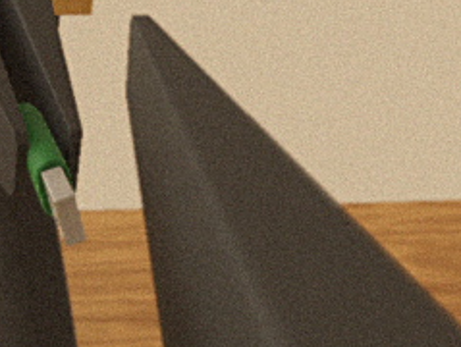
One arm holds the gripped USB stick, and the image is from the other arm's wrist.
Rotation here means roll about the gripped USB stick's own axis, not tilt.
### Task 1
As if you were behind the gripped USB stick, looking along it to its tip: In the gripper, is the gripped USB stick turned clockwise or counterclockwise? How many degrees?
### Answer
clockwise, 18 degrees
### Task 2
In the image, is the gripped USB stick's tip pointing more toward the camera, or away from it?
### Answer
toward
